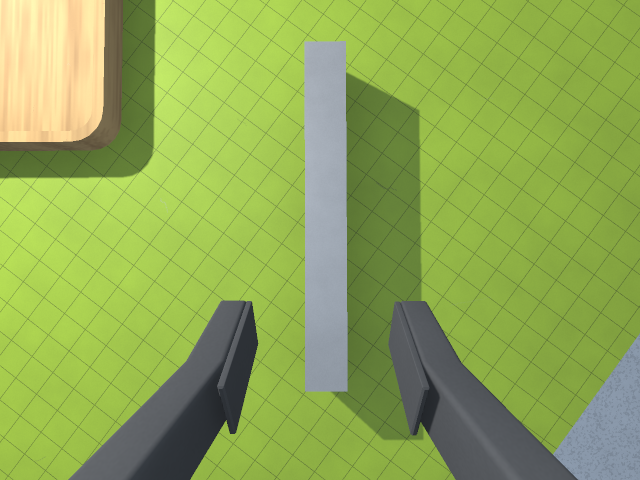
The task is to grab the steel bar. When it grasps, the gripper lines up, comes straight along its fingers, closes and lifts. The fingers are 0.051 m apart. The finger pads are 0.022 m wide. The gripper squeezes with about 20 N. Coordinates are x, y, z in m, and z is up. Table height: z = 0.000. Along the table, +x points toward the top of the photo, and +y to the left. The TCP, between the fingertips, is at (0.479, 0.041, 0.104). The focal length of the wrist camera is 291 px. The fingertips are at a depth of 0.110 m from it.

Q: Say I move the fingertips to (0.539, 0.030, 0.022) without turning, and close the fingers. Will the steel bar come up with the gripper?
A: Yes

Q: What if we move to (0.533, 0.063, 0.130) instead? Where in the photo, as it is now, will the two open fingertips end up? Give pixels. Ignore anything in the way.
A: (162, 157) and (335, 157)

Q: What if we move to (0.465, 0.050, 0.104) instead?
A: (231, 358) and (367, 359)
